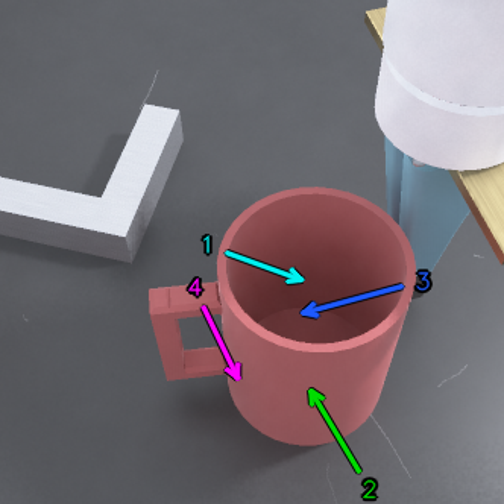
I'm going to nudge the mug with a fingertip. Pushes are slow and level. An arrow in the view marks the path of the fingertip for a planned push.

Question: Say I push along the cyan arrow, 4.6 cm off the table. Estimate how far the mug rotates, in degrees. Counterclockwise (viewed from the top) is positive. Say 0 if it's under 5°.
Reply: -34
